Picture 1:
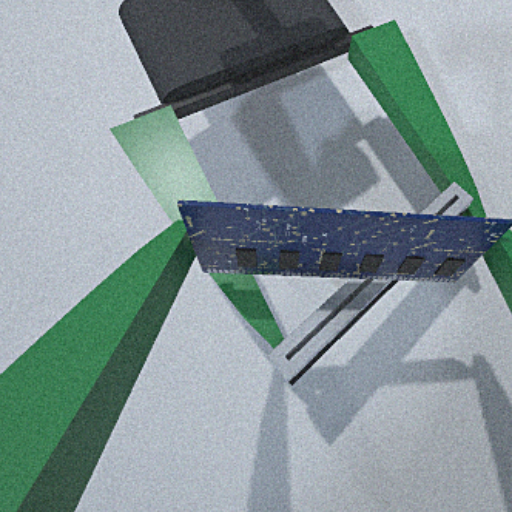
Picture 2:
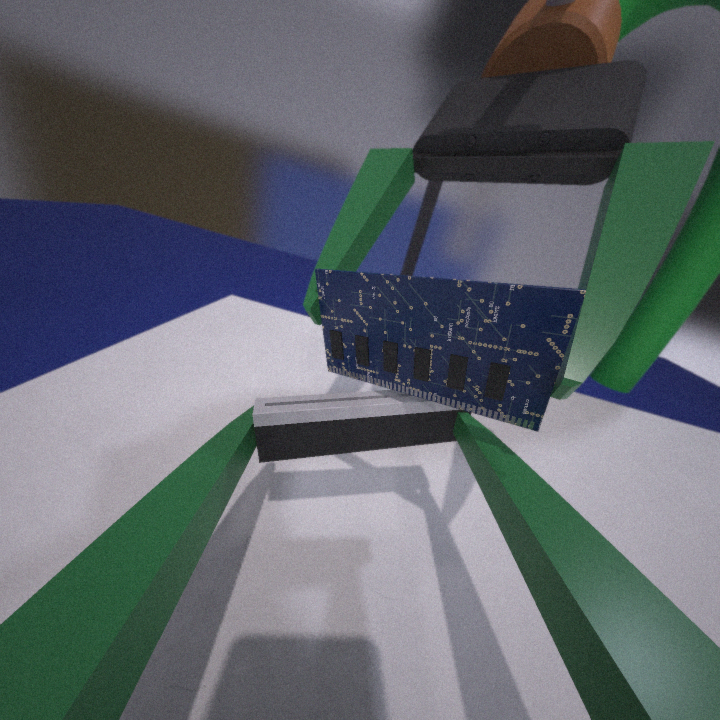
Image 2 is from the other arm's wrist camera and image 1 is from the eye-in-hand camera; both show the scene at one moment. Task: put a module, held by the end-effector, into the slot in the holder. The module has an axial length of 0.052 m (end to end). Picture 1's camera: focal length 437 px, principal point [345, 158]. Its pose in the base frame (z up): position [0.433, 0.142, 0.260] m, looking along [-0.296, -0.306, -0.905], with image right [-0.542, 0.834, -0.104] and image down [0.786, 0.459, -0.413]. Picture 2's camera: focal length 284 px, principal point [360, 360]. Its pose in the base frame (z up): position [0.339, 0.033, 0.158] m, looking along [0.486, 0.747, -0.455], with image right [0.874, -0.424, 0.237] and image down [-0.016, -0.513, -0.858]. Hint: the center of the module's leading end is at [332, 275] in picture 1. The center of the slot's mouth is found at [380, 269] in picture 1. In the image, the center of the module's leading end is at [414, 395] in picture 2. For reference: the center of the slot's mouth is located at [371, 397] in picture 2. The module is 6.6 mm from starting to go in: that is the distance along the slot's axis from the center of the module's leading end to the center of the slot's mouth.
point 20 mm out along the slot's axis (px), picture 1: [386, 253]
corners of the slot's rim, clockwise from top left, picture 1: [288, 352], [453, 197], [456, 200], [292, 357]
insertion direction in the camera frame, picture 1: [-0.04, 0.50, 0.87]
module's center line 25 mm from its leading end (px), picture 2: [417, 344]
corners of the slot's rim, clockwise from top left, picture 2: [269, 402], [458, 390], [460, 392], [269, 405]
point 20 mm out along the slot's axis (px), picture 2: [375, 360]
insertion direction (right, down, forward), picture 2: [-0.07, 0.88, 0.47]
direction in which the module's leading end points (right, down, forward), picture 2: [0.05, 0.87, 0.49]
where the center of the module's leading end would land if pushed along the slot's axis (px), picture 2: [412, 407]
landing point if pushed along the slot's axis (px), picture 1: [332, 280]
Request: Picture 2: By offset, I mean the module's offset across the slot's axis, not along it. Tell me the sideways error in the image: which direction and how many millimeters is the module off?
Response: Right, 19 mm
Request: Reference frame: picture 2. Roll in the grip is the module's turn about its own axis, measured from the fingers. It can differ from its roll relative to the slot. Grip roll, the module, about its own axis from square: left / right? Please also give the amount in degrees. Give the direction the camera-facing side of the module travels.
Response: 0°
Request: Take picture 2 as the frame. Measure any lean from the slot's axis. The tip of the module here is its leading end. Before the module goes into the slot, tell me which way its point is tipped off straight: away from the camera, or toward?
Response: Away
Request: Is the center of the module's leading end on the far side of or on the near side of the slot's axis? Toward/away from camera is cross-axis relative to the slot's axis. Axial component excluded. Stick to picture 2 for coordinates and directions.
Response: near side
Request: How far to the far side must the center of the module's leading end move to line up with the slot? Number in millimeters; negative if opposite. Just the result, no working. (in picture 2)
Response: +2
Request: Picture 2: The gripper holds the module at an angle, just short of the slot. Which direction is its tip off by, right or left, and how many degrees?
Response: Right, 7 degrees
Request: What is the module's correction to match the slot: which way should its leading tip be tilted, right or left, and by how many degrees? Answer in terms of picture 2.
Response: Left, 7 degrees
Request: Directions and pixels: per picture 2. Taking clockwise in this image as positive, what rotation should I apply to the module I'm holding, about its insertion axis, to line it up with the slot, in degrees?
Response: -43°
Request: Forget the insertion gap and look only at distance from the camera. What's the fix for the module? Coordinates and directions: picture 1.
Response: Move it away from the camera.
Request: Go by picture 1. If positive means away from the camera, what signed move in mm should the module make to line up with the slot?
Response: +9 mm
